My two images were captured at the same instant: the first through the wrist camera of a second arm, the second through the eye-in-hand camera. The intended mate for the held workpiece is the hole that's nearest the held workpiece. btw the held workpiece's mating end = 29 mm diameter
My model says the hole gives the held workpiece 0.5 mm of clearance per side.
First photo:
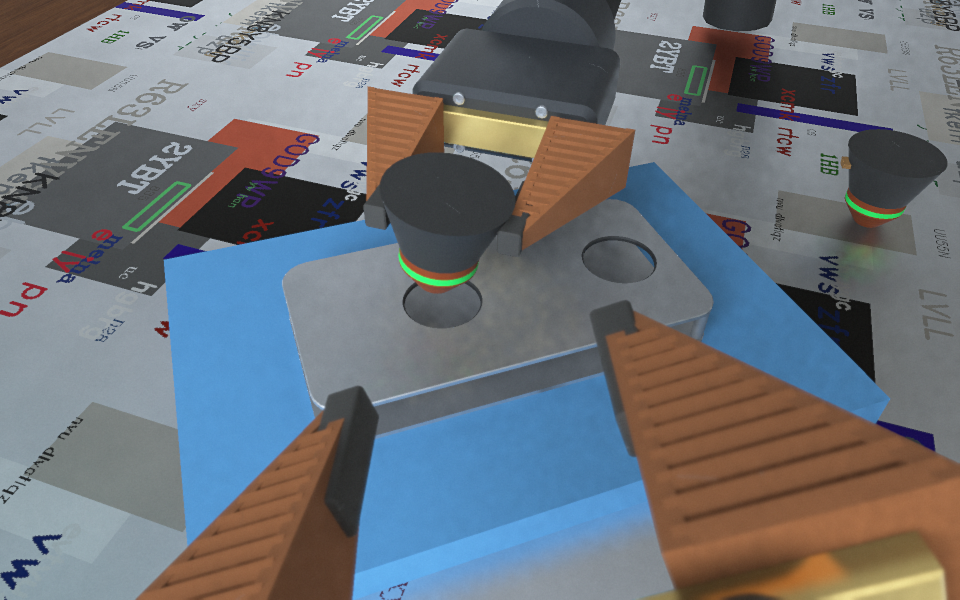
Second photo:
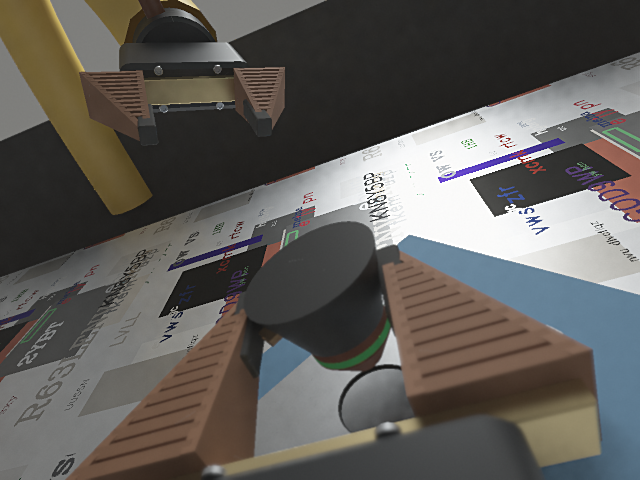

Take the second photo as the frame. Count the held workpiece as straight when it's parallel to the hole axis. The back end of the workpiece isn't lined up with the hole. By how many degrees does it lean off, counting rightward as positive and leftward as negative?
-8°
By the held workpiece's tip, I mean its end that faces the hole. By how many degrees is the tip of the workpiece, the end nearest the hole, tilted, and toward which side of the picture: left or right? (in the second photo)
8° to the right
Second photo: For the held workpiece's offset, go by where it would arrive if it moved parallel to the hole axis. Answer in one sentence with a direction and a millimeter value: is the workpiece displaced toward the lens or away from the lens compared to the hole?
It is displaced 6.2 mm away from the lens.
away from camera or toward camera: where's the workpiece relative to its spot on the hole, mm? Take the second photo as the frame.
away from camera, 6.2 mm
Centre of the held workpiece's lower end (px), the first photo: (435, 281)
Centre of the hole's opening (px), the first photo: (442, 300)
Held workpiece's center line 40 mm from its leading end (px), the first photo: (447, 195)
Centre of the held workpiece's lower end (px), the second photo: (365, 355)
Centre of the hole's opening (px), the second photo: (380, 399)
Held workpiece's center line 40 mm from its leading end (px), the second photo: (309, 271)
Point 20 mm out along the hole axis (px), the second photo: (362, 359)
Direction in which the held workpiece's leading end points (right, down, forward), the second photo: [0.48, 0.76, 0.43]
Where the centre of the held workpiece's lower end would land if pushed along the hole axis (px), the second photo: (378, 384)
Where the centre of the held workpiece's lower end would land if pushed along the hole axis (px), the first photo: (436, 310)
